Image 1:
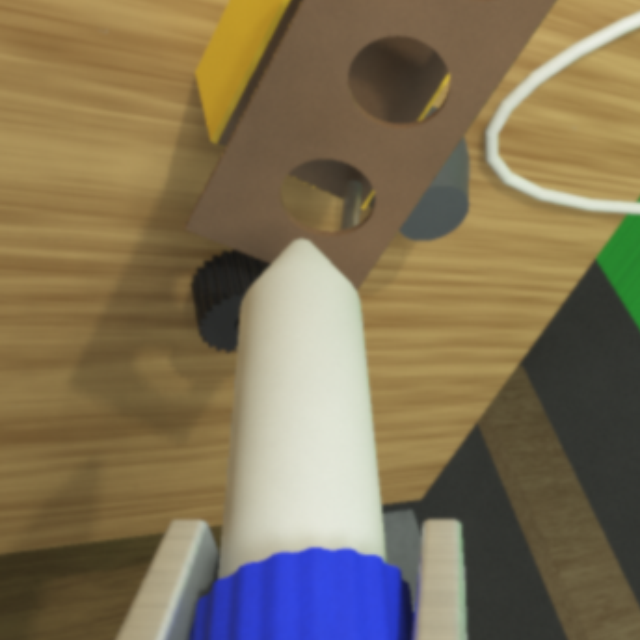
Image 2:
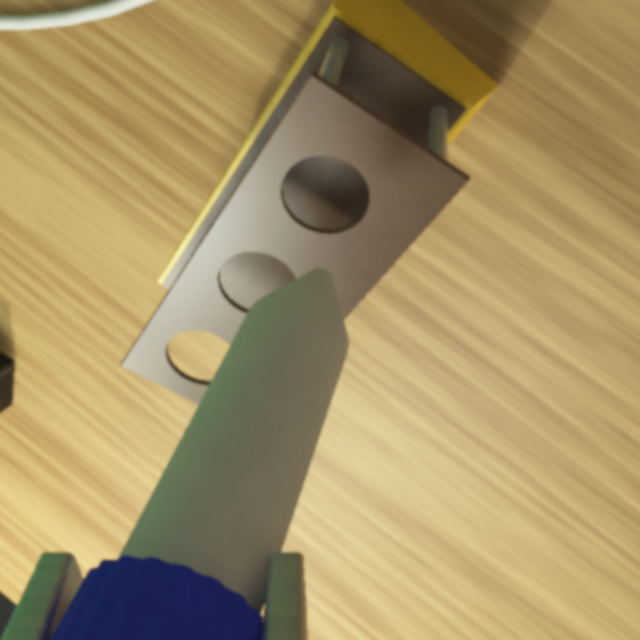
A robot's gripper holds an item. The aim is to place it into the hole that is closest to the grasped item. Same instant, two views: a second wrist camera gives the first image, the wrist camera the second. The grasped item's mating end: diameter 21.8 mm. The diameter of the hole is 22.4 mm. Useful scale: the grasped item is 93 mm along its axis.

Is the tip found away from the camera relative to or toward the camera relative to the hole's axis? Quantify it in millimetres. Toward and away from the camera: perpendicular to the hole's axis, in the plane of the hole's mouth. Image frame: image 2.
Away, 5 mm
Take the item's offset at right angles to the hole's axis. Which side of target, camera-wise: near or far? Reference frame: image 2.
Far.
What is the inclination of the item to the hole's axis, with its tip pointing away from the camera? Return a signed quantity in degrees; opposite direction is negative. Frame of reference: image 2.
-2
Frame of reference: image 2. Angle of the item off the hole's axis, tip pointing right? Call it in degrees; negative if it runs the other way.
6
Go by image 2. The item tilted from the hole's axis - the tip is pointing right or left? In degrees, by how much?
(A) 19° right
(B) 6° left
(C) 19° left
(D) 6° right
D
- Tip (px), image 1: (301, 249)
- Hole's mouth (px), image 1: (327, 198)
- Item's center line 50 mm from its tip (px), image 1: (303, 437)
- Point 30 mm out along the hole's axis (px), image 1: (315, 279)
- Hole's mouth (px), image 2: (325, 196)
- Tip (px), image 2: (321, 277)
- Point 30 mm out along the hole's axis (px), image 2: (306, 266)
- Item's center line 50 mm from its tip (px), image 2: (246, 452)
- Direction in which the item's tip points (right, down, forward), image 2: [0.22, -0.59, 0.78]
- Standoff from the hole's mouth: 27 mm
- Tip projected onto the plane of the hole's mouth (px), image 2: (335, 215)
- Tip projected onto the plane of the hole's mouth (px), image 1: (313, 180)
